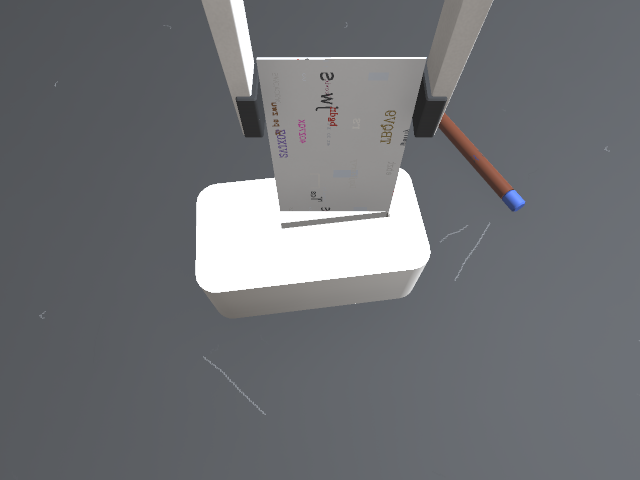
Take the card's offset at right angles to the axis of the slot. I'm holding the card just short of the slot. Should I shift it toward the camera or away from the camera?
I should shift it away from the camera.
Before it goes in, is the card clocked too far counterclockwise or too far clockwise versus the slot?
clockwise
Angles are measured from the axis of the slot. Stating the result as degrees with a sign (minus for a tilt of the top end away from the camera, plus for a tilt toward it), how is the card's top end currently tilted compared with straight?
-3°
